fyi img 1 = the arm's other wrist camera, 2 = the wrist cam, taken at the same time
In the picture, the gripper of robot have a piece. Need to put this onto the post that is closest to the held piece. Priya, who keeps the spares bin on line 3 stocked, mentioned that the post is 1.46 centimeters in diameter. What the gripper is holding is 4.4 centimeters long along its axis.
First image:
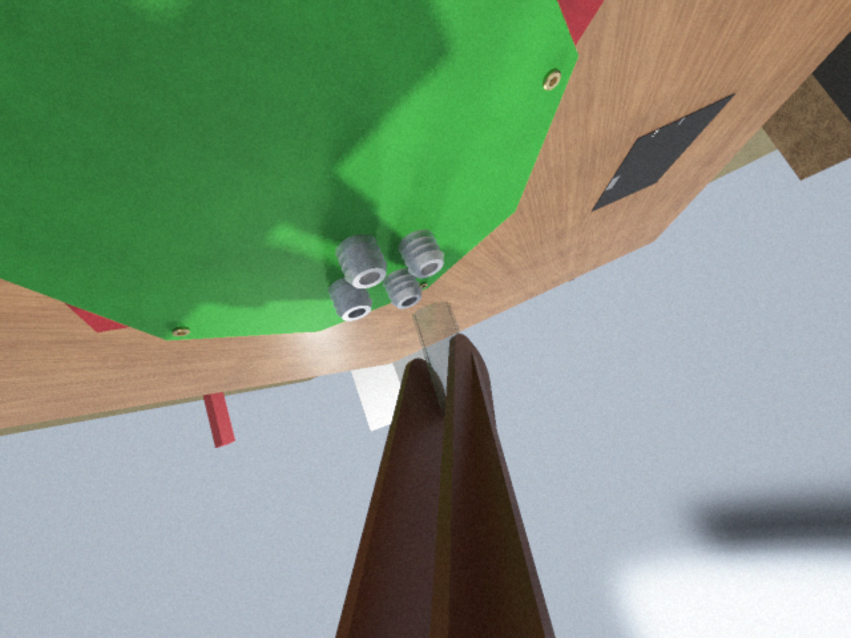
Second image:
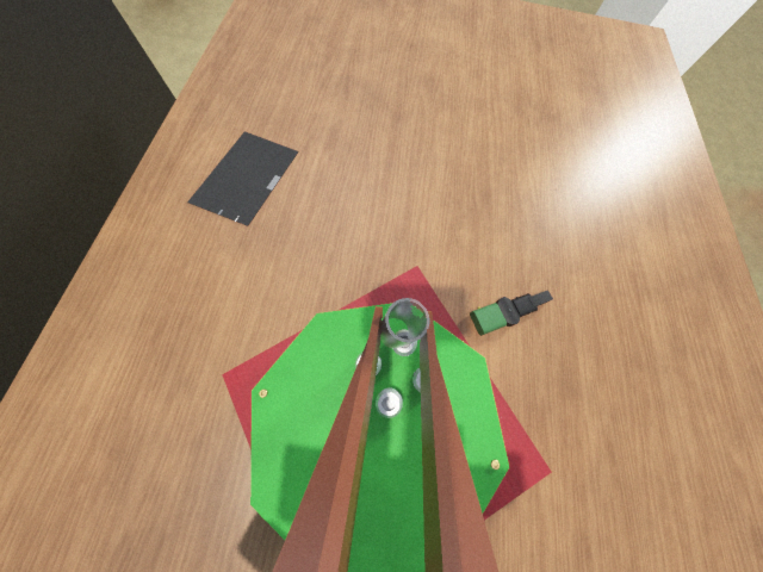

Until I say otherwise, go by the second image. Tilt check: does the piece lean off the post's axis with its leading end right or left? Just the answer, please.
left
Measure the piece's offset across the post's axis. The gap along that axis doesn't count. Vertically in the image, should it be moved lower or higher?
Lower
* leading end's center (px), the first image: [431, 310]
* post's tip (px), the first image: [409, 301]
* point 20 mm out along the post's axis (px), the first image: [428, 342]
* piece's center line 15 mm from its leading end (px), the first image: [442, 343]
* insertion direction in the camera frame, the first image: [-0.42, -0.86, 0.30]
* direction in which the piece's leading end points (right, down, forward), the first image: [-0.31, -0.92, 0.25]
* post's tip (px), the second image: [404, 341]
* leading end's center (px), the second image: [394, 332]
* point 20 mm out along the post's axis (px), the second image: [405, 337]
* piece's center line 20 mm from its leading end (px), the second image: [399, 327]
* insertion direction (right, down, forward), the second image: [0.02, 0.28, 0.96]
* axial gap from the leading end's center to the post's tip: 7.2 mm
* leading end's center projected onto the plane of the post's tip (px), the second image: [394, 333]
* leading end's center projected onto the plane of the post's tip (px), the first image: [424, 296]
